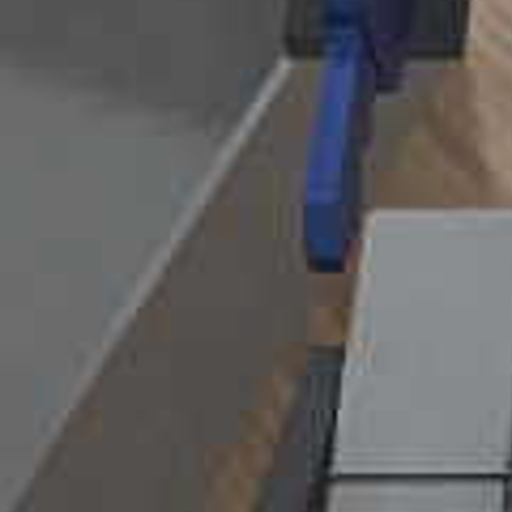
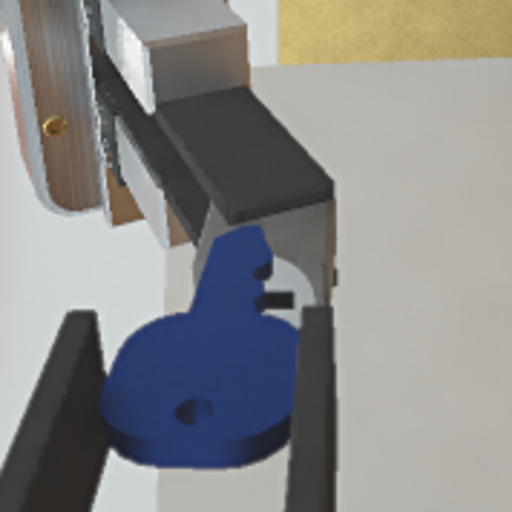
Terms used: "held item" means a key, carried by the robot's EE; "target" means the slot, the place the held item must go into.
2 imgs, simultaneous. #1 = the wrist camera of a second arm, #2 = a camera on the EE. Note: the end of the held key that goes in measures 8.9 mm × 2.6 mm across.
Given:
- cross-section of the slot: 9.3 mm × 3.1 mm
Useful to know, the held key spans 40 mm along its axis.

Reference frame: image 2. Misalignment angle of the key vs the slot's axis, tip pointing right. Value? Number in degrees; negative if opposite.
2
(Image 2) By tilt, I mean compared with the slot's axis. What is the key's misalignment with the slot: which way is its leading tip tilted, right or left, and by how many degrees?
Right, 2 degrees
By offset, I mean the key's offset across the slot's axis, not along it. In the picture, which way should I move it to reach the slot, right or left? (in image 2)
right
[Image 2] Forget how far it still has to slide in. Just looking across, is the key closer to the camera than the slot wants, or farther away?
closer
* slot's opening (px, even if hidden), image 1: [463, 269]
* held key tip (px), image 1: [325, 265]
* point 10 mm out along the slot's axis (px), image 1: [474, 160]
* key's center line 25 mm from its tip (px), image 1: [363, 5]
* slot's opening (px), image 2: [260, 300]
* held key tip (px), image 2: [252, 234]
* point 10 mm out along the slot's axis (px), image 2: [251, 346]
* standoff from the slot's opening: 0 mm
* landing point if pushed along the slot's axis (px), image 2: [252, 233]
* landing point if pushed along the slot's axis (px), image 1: [324, 267]
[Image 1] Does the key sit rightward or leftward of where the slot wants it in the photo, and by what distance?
Leftward, 10 mm
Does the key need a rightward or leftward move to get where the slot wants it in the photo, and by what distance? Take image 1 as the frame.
Rightward, 10 mm
